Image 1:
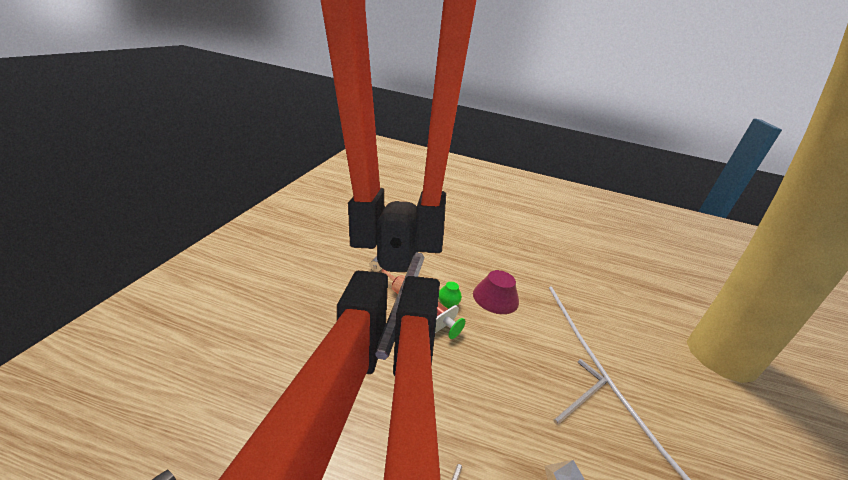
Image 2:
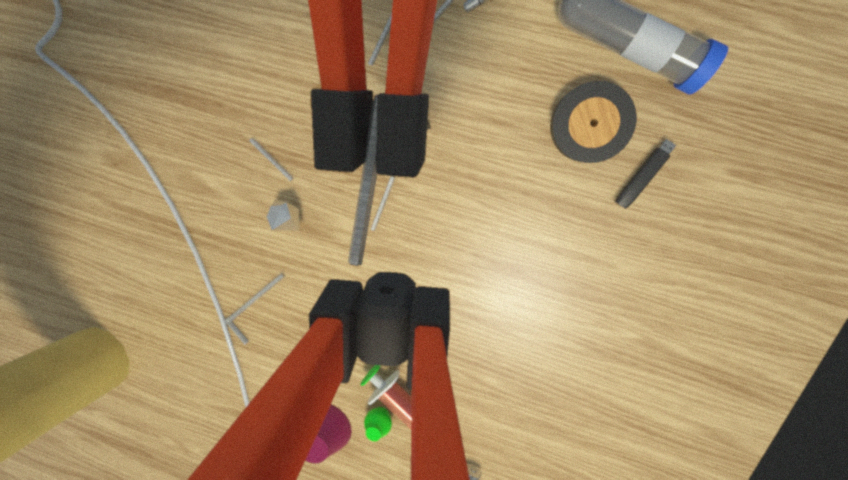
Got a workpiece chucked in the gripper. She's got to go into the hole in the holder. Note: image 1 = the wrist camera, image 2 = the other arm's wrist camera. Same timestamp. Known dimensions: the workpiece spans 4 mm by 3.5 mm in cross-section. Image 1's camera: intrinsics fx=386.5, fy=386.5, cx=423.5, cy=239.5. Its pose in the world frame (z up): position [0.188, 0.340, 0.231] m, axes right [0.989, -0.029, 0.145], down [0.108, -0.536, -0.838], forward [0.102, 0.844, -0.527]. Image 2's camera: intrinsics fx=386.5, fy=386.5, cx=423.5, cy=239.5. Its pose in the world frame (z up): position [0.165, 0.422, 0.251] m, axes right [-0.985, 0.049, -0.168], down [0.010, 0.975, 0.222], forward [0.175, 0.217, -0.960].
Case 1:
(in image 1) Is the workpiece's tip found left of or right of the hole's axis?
Right
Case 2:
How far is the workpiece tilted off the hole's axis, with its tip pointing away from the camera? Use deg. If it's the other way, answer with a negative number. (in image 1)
-12.5
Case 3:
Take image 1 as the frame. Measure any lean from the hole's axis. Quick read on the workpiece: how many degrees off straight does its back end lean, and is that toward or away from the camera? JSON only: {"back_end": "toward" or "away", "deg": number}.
{"back_end": "away", "deg": 12.5}
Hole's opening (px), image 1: (396, 242)
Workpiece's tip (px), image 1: (419, 256)
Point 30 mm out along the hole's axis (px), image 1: (380, 283)
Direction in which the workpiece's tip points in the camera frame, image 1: [0.21, -0.54, 0.81]
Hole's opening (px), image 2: (386, 290)
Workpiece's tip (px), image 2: (354, 263)
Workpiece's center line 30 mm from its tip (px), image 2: (373, 150)
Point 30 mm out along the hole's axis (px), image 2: (389, 180)
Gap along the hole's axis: 6.1 mm
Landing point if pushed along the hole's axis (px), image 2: (354, 284)
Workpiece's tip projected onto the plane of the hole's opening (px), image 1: (420, 249)
